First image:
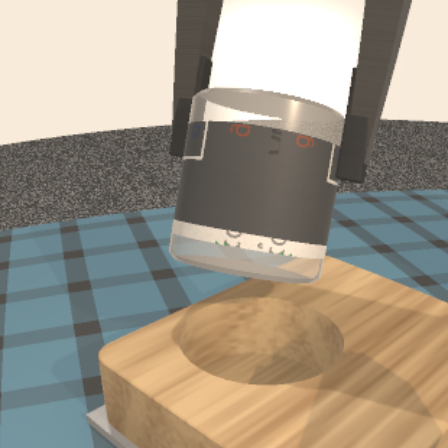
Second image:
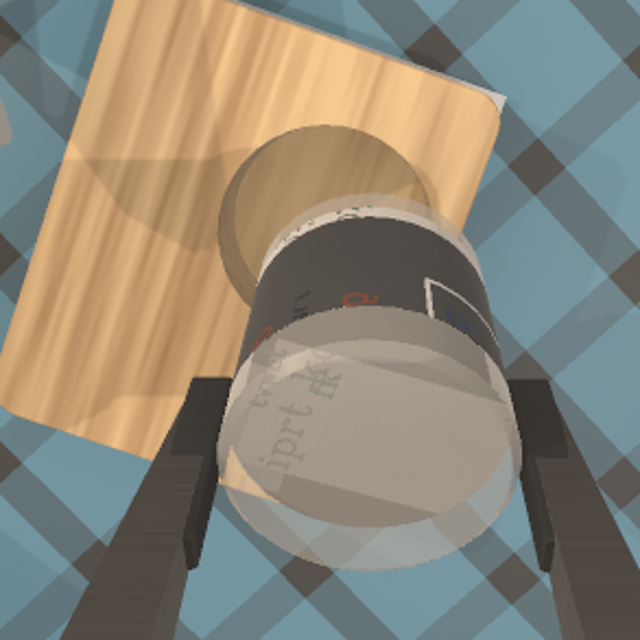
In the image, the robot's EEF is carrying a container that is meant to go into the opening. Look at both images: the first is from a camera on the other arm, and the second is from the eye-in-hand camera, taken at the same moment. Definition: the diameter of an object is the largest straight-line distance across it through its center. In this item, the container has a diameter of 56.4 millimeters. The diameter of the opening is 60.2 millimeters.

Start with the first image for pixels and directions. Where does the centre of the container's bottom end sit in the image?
[244, 267]

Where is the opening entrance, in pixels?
[261, 335]

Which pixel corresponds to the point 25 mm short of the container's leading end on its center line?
[255, 201]

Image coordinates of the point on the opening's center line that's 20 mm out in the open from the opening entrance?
[263, 286]

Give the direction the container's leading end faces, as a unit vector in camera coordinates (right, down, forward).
[-0.15, 0.95, 0.29]

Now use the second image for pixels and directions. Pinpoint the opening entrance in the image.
[326, 233]

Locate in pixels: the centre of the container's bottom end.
[370, 289]

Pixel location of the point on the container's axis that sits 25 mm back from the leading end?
[370, 350]

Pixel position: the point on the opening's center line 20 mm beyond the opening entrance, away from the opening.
[322, 245]

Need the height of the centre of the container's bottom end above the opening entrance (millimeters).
20

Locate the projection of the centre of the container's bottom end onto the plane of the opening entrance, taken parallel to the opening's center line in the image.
[370, 273]

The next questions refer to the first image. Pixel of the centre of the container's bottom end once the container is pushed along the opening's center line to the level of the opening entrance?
[243, 314]

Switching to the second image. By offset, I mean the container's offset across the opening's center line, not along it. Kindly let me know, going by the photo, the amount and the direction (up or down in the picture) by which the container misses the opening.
Down, 11 mm

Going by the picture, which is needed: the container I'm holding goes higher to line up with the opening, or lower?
higher

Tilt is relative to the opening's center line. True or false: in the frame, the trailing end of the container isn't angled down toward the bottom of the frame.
False

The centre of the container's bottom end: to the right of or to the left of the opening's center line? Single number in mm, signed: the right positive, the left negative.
12

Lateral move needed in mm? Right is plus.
-12 mm

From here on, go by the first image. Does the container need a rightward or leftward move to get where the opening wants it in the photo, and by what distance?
Rightward, 7 mm

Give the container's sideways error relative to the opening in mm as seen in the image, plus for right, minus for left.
-7 mm

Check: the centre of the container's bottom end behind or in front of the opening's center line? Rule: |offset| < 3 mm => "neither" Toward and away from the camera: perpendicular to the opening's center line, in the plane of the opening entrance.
Behind

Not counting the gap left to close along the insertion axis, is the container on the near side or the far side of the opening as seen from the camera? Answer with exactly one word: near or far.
far
